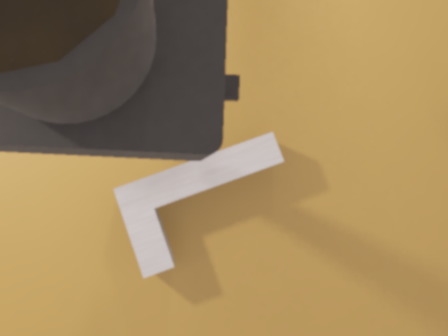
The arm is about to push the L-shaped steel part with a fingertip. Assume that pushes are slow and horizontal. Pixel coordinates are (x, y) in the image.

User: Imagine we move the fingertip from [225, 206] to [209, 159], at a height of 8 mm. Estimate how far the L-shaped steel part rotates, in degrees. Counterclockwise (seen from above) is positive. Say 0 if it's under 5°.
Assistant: 25
